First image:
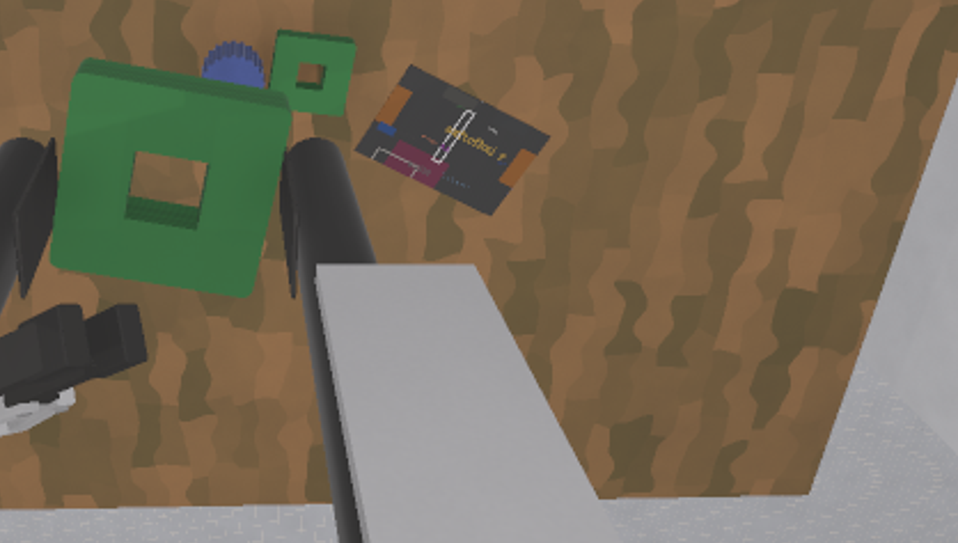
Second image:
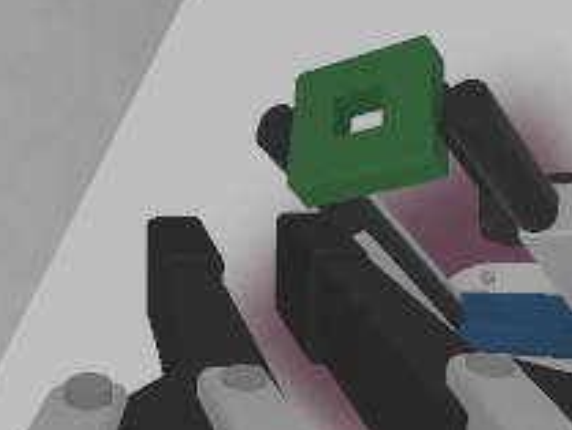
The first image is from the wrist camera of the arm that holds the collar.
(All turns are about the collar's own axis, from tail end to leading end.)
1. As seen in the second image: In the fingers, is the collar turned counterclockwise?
Yes
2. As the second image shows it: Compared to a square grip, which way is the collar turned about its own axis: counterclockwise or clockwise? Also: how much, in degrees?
Counterclockwise, 11°
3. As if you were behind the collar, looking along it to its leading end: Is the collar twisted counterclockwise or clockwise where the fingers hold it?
Clockwise
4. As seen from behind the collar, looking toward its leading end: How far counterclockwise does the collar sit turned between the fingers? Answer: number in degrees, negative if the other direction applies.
-11
